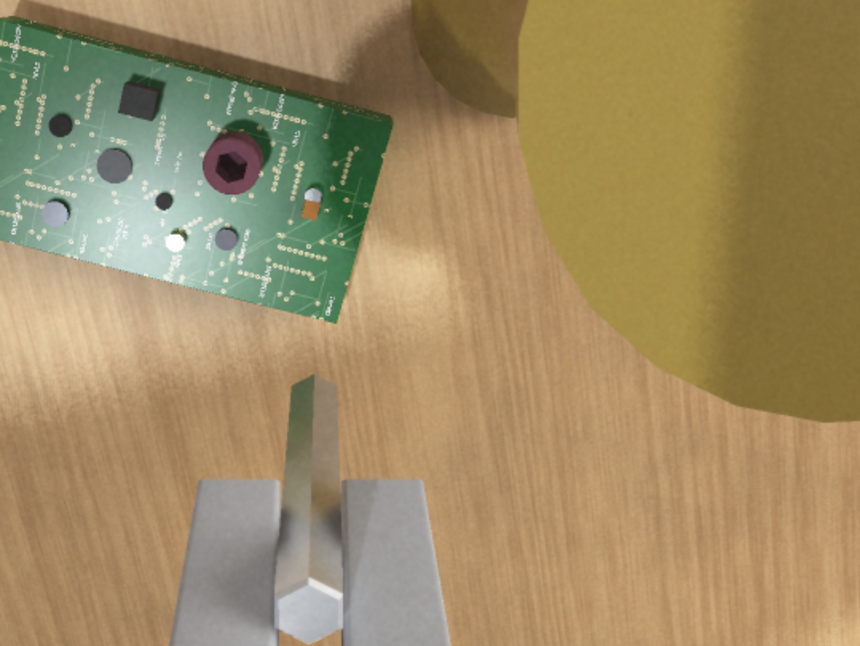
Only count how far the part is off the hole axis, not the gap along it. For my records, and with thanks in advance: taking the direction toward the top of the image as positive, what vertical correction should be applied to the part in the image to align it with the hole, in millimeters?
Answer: +13.4 mm
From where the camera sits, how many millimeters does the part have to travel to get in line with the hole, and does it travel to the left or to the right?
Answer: 18.8 mm, to the left
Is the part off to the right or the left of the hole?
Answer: It's off to the right.
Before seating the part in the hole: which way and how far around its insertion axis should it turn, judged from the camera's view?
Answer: clockwise 15°
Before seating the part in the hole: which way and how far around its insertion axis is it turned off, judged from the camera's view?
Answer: counterclockwise 15°
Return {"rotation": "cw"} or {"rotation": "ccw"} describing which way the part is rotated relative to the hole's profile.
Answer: {"rotation": "ccw"}
